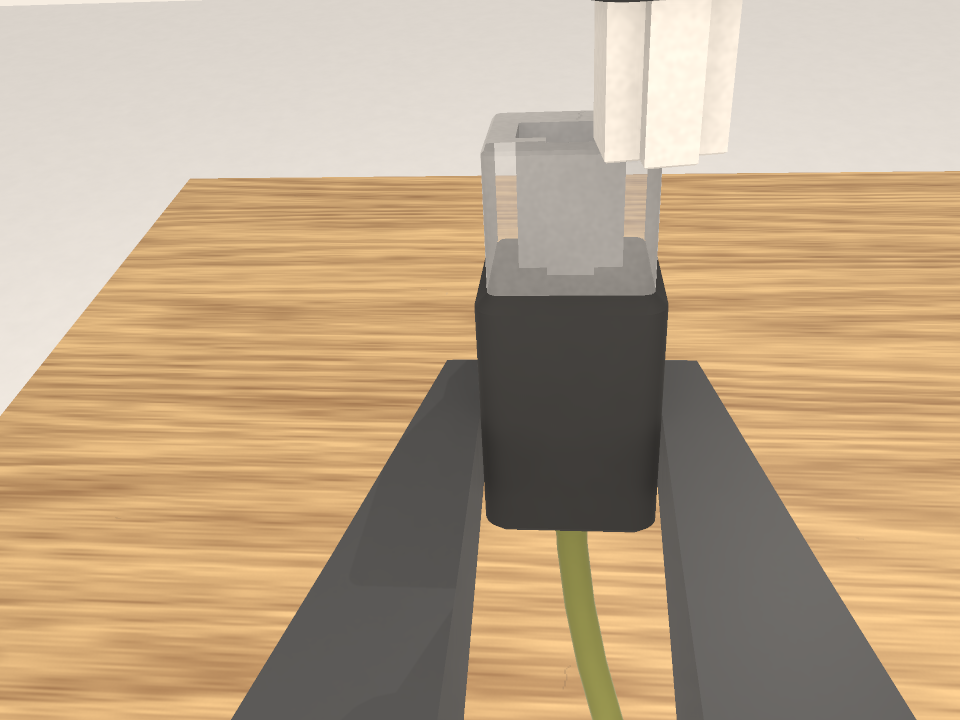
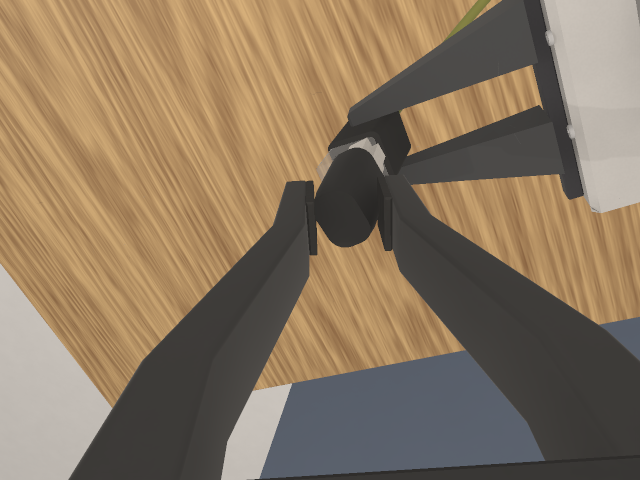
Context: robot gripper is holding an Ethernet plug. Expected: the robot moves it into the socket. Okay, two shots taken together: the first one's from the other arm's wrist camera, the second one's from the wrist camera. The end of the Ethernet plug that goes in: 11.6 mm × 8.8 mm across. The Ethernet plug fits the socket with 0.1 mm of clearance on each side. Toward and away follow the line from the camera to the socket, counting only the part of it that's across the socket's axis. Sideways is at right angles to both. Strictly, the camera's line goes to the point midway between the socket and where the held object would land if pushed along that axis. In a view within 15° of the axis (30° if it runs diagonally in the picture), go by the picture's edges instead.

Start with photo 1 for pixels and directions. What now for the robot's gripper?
Swing the Ethernet plug's rear end 6 deg to the far side, pivoting on its tip. Turn it 8 deg clockwise, as seen from its rear end. Move the Ethernet plug 9.0 mm left and 10.6 mm to the far side. Then slide it straight in.
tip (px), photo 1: [658, 146]
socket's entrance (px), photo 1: [570, 128]
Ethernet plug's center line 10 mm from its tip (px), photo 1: [663, 41]
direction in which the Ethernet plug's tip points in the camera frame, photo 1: [0.07, 0.82, 0.57]
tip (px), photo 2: [367, 156]
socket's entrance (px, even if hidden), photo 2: [347, 185]
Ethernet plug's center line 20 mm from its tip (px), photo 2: [356, 182]
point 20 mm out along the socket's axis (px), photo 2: [330, 214]
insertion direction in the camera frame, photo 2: [0.31, -0.54, 0.78]
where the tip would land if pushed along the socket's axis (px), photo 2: [367, 155]
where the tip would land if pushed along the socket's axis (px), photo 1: [657, 154]
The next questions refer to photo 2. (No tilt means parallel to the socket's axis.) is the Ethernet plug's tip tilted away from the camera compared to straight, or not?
yes
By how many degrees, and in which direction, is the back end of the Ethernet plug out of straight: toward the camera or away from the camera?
4°, toward the camera
